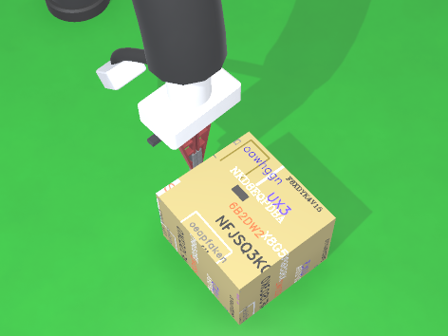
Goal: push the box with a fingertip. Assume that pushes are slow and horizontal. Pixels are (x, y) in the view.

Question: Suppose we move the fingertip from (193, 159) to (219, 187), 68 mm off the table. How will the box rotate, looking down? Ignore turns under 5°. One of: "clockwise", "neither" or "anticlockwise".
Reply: neither
